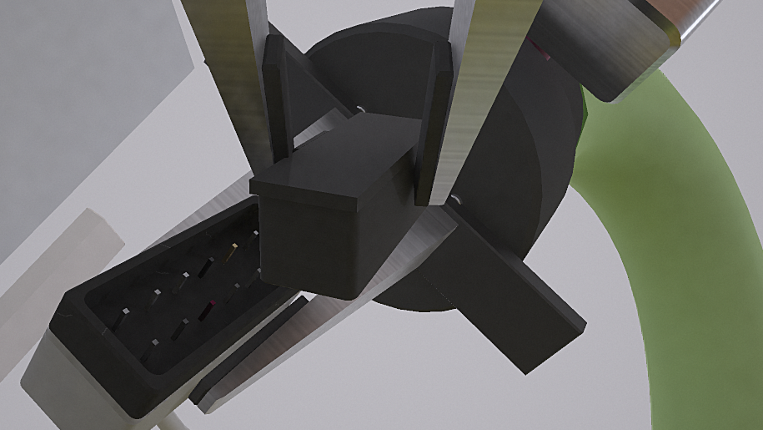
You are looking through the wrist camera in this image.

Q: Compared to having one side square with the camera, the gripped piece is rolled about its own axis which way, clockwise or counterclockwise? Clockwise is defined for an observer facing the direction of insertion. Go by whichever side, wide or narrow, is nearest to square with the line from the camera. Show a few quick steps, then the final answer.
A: Across its leading end, its midline runs from [315, 229] to [398, 244]
Square to the camera, that would run from [311, 235] to [401, 238]
So it's rolled about 20° clockwise
Final answer: Clockwise

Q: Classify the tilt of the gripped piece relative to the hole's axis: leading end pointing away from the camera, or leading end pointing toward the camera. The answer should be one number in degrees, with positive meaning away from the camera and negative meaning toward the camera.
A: -8

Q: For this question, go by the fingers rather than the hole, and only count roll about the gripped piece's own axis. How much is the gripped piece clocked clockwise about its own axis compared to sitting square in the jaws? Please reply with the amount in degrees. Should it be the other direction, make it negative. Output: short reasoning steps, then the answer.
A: Across its leading end, its midline runs from [315, 229] to [398, 244]
Square in the fingers, that would run from [311, 235] to [400, 238]
So it's rolled about 21° clockwise
Final answer: 21

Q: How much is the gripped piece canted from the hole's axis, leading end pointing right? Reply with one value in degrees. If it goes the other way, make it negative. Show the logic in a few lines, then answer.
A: Leading end at [356, 236]
10 mm back along its center line: [358, 178]
If it were straight, that would be at [390, 196]
The difference has a component of 35.8 px left
At about 6.43 px/mm, that's 35.8 / 6.43 = 5.6 mm
Its back end leans asin(5.6 / 10) = 34° that way, so its leading end points right
Final answer: 34

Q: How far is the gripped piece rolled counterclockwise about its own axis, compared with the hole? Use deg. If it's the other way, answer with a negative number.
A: 7

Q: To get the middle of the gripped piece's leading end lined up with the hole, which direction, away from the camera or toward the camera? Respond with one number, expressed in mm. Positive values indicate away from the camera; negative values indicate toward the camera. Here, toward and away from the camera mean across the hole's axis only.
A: -12.1

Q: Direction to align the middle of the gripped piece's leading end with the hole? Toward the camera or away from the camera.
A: Toward

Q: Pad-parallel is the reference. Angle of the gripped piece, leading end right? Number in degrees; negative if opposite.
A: 0

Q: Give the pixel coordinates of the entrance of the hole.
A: [216, 274]

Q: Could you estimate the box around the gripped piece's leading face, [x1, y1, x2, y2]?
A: [256, 190, 430, 303]

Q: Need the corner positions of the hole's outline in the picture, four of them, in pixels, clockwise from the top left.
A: [78, 296], [258, 200], [316, 258], [156, 379]

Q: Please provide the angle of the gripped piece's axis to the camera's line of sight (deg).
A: 65

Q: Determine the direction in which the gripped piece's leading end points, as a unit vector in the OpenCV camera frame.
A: [-0.04, 0.93, 0.36]

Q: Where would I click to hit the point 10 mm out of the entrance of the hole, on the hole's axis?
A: [244, 234]

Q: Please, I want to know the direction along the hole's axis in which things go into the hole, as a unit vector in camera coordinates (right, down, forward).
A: [-0.55, 0.65, 0.52]

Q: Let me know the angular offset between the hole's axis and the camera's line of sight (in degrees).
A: 44

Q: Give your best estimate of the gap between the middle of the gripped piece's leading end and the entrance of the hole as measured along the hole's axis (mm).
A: 13.4

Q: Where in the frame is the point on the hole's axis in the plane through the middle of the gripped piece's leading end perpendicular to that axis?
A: [254, 219]

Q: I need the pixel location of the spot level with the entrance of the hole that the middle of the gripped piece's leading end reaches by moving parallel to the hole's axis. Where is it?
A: [315, 285]
